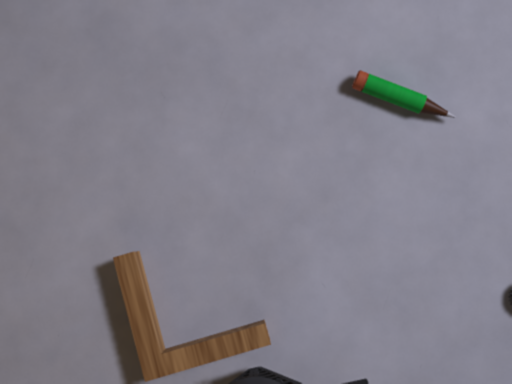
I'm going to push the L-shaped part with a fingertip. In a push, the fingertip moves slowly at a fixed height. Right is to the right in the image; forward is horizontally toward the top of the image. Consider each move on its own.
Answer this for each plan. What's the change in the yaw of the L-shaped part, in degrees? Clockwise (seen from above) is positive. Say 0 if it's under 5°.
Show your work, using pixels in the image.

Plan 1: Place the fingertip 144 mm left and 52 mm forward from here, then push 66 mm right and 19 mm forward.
Center of mass: (176, 329)
Path: (73, 307) to (157, 282)
Looking along the push, its line passes 39 mm left of the center of mass.
Pushing on the left turns it clockwise.
Answer: 24

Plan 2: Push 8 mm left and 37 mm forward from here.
Center of mass: (176, 329)
Path: (255, 374) to (246, 325)
Looking along the push, its line passes 54 mm right of the center of mass.
Pushing on the right turns it counterclockwise.
Answer: -17

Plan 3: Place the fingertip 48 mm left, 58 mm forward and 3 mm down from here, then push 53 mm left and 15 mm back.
Center of mass: (176, 329)
Path: (195, 298) to (128, 317)
Looking along the push, its line passes 19 mm right of the center of mass.
Pushing on the right turns it counterclockwise.
Answer: -12
